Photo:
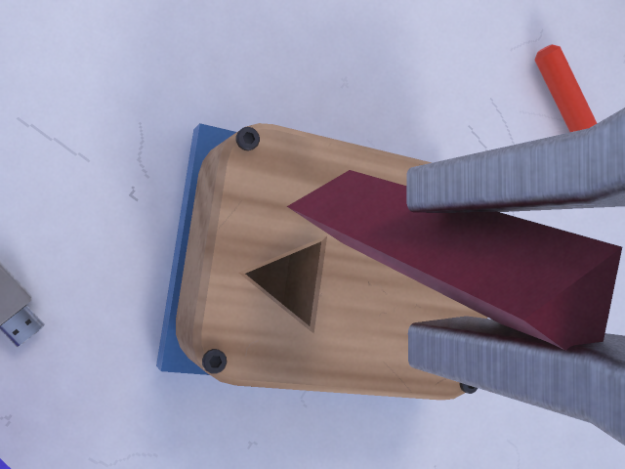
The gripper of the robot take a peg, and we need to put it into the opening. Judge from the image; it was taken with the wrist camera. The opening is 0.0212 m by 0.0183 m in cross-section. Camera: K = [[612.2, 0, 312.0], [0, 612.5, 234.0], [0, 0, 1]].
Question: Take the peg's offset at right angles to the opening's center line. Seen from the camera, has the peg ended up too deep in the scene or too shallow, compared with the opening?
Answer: Too deep
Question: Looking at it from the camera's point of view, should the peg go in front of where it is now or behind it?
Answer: front
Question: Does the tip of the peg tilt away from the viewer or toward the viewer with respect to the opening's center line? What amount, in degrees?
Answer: Toward, 3 degrees
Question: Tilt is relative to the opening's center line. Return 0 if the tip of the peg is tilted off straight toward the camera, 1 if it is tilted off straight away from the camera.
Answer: 0
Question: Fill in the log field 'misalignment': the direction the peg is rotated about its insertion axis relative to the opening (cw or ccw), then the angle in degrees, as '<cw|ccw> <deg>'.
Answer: ccw 10
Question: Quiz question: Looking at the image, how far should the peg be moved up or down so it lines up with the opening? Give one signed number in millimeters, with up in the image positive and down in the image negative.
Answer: -17 mm
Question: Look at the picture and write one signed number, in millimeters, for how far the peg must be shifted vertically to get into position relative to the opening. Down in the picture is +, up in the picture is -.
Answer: +17 mm
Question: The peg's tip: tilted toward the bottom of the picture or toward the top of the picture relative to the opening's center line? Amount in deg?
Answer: Up, 15 degrees
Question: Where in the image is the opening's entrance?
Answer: (294, 280)
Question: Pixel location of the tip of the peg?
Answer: (326, 206)
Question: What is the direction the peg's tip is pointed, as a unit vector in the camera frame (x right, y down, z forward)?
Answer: [-0.43, -0.23, 0.87]
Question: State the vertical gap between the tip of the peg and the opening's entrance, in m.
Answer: 0.012 m
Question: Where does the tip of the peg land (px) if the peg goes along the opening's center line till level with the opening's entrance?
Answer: (306, 210)
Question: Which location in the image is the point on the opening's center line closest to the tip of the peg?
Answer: (313, 282)
